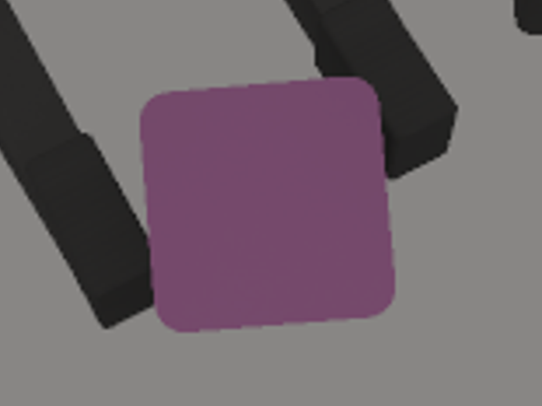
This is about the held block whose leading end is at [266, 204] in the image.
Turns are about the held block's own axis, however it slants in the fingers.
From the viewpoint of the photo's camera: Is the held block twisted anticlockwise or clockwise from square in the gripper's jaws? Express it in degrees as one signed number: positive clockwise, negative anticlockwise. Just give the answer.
22

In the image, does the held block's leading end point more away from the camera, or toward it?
toward

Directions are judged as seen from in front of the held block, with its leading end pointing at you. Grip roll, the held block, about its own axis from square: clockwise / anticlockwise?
clockwise

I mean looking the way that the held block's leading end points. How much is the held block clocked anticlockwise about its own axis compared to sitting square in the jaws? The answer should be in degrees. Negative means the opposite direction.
22

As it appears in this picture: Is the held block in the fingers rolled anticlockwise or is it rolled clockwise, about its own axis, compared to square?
clockwise
